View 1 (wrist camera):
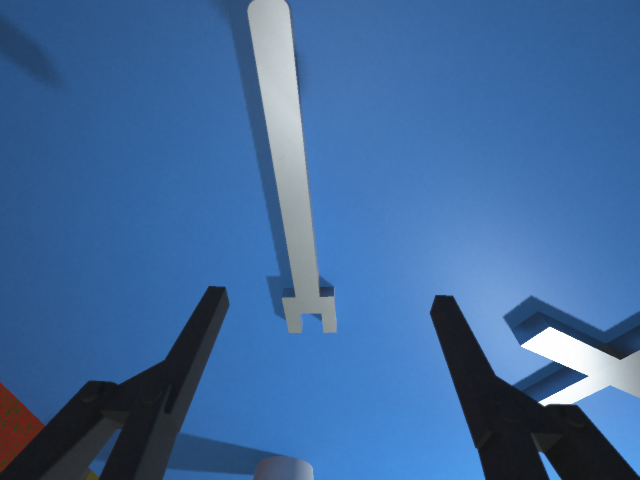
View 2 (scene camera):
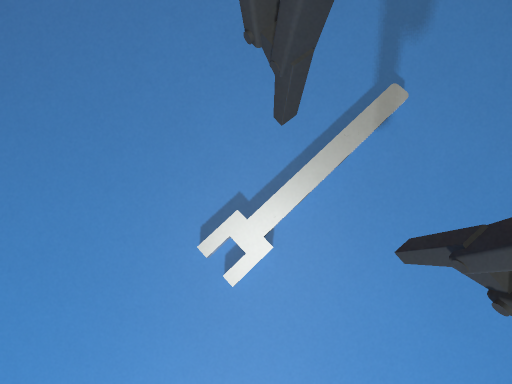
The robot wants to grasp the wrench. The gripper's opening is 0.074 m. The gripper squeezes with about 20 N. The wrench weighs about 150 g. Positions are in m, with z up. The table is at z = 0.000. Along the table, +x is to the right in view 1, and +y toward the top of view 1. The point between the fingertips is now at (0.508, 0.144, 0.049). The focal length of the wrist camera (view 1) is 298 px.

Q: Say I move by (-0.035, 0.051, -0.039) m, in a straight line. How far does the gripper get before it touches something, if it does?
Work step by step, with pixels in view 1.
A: Path of the gripper's tip: (329, 300) to (241, 125)
Height above the table: 0.049 m to 0.010 m
Nothing is in the way.
Answer: All the way
